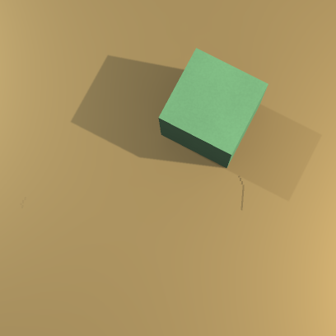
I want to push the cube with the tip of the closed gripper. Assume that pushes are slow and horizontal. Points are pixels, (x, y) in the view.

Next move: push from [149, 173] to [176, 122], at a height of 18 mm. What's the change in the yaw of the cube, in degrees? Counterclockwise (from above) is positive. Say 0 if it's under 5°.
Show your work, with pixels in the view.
In the view, it goes mostly up.
The center of mass is at [212, 110].
The push's line passes left of the center of mass.
Pushing up, left of the center of mass, turns it clockwise.
Answer: -17
